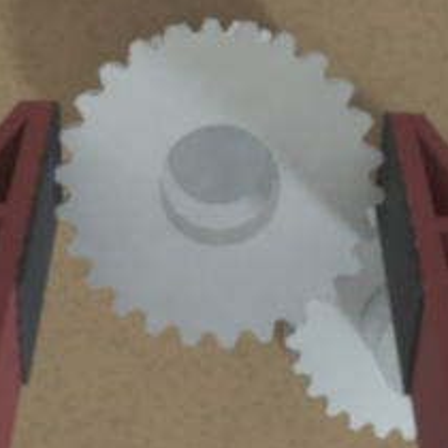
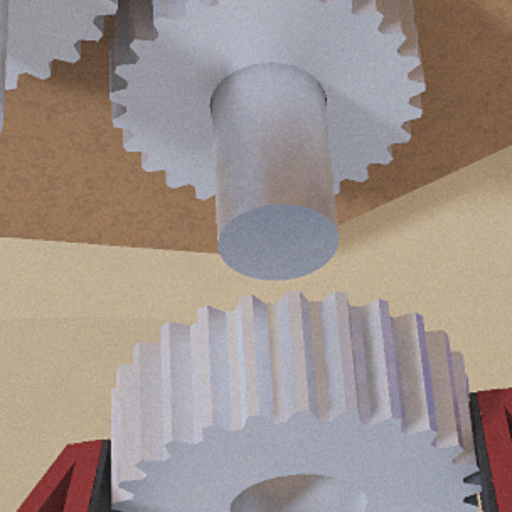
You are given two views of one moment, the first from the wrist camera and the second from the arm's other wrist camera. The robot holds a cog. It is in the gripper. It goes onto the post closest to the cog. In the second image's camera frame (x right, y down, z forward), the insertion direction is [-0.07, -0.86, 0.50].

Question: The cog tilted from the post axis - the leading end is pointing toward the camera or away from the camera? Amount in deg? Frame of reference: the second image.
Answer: Toward, 1°
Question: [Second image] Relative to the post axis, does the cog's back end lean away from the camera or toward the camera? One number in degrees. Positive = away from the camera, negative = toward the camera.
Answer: 1
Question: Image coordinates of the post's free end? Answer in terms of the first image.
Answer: (217, 156)
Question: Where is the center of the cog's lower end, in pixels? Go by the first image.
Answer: (218, 173)
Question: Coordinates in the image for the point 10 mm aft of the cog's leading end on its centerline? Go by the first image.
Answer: (219, 182)
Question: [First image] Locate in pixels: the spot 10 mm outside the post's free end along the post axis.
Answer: (217, 164)
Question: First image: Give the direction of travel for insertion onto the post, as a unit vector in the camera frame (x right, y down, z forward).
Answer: [-0.02, -0.10, 1.00]
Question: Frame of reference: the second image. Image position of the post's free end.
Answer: (278, 243)
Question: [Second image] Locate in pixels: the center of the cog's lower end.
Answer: (289, 395)
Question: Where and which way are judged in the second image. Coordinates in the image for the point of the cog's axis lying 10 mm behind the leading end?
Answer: (296, 478)
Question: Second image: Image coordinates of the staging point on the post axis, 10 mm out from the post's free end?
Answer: (283, 315)
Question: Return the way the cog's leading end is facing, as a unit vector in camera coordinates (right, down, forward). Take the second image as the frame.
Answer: [-0.07, -0.87, 0.49]
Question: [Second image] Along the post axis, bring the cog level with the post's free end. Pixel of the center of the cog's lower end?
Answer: (278, 243)
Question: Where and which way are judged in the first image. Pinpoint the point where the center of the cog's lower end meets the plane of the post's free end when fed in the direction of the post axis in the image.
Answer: (216, 156)
